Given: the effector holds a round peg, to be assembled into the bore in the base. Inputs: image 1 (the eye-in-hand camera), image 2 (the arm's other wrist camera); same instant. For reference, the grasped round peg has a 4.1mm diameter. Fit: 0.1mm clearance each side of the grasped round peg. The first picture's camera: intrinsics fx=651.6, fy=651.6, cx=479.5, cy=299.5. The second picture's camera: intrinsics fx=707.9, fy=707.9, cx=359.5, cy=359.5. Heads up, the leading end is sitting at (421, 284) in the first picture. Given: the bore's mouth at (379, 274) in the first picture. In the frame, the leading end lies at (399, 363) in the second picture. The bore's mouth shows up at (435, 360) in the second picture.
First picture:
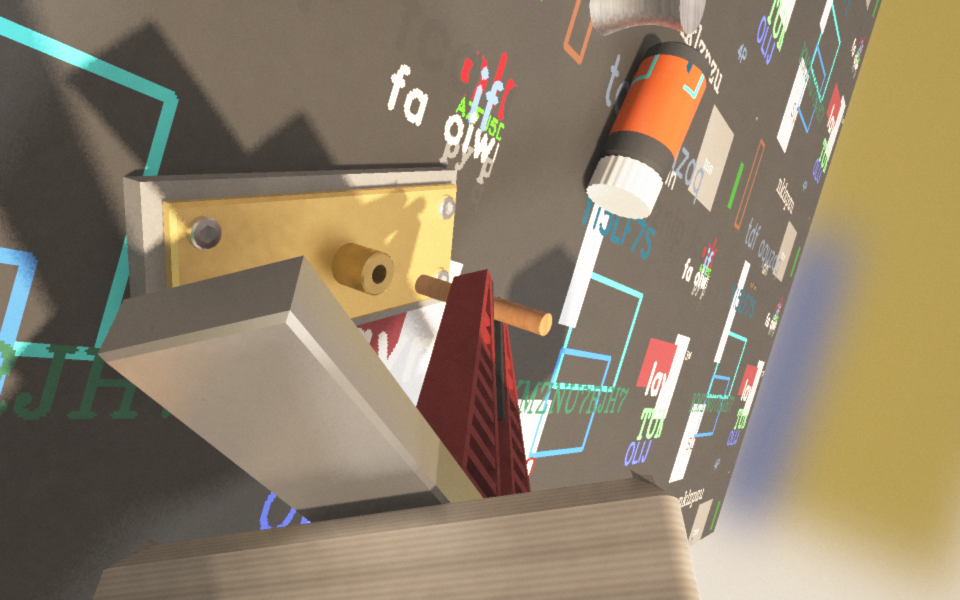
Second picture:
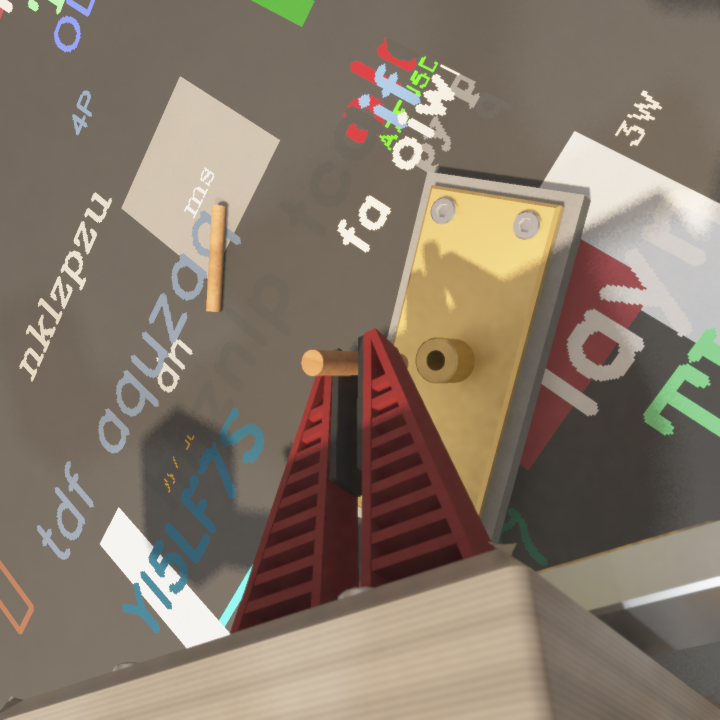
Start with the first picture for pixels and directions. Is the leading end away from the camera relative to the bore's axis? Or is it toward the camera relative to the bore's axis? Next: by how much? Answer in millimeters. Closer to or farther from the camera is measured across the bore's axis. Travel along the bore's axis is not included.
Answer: 1.6 mm toward
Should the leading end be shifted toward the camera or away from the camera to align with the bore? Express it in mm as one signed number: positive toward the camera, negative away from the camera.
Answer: -1.6
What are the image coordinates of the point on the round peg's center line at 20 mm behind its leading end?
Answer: (500, 309)
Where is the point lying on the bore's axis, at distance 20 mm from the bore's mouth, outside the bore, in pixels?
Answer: (448, 297)
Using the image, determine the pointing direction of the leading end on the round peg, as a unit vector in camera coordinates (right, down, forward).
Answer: [-0.79, -0.25, 0.56]
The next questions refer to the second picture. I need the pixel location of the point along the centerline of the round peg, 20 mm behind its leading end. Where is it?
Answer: (345, 363)
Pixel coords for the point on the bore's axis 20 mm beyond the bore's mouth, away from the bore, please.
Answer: (391, 359)
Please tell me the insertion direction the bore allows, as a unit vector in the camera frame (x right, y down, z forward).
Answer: [0.50, 0.01, 0.86]
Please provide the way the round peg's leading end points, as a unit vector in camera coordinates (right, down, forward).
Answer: [0.50, 0.01, 0.86]
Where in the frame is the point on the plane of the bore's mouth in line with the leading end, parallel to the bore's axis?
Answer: (428, 364)
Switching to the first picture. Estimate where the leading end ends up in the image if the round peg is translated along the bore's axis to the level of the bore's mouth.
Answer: (375, 268)
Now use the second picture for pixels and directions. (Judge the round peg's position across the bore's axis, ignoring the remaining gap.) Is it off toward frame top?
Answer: No
